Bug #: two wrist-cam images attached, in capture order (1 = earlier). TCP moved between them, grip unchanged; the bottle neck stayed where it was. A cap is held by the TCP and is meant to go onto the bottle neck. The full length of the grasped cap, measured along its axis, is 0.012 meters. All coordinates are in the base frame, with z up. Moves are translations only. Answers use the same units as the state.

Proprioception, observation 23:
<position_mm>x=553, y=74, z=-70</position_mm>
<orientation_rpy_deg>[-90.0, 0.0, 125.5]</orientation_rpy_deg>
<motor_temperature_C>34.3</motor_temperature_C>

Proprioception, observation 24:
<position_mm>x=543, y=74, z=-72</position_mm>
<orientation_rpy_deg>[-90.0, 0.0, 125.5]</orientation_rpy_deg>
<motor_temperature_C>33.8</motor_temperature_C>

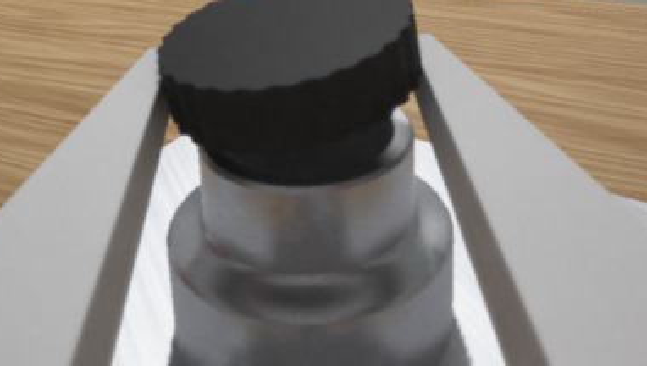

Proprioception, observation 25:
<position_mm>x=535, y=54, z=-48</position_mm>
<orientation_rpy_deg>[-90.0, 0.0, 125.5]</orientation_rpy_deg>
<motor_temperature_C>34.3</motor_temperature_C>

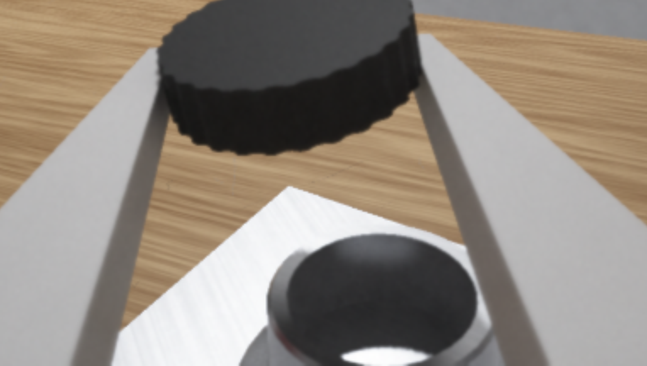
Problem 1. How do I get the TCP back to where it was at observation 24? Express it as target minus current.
x=8, y=20, z=-24

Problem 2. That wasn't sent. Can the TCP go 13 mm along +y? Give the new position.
x=535, y=67, z=-48
